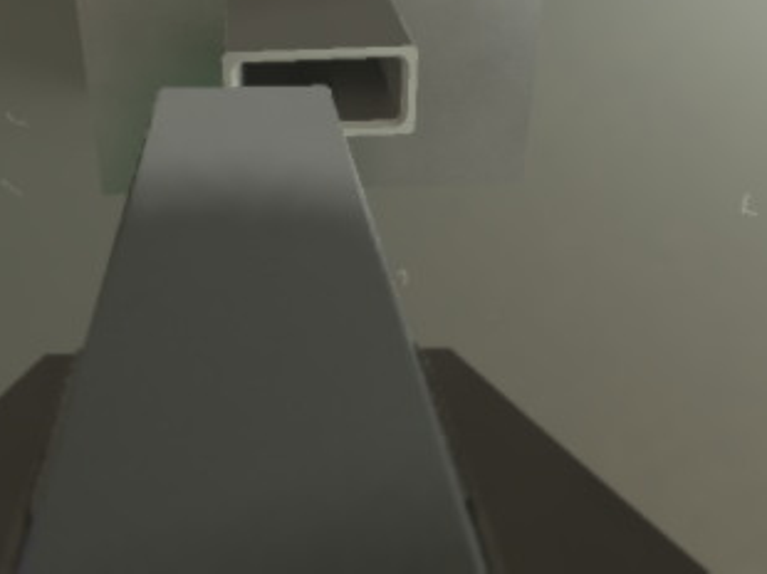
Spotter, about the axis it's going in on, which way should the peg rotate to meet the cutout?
Counterclockwise
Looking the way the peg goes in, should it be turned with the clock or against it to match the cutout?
Against it
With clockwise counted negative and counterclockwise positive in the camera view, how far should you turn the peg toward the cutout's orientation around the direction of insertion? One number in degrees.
+2°
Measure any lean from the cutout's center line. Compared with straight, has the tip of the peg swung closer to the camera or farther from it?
farther
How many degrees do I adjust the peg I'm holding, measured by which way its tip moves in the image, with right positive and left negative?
2°
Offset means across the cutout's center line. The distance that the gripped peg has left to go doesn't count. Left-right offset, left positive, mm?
13.2 mm
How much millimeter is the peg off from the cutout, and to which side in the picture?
13.2 mm to the left
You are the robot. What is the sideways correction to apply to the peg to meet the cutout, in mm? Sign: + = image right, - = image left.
+13.2 mm
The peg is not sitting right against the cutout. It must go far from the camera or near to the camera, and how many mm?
Far from the camera, by 2.9 mm.
